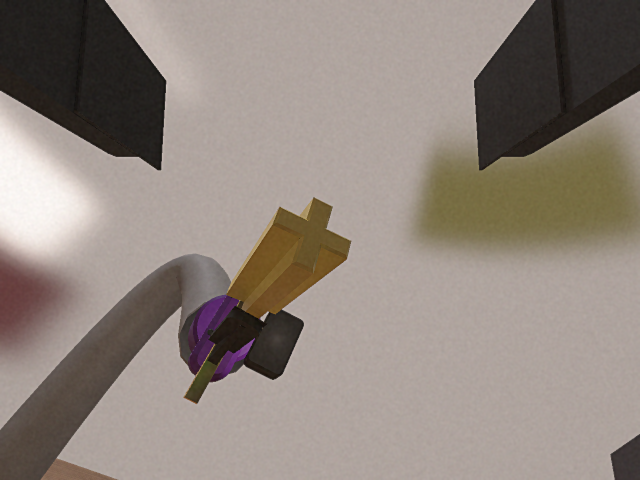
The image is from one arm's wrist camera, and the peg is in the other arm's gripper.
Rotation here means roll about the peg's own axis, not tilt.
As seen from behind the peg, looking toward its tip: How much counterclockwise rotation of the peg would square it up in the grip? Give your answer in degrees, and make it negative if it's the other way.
8.1

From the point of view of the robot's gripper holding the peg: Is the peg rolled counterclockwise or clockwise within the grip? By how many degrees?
8.1 deg clockwise
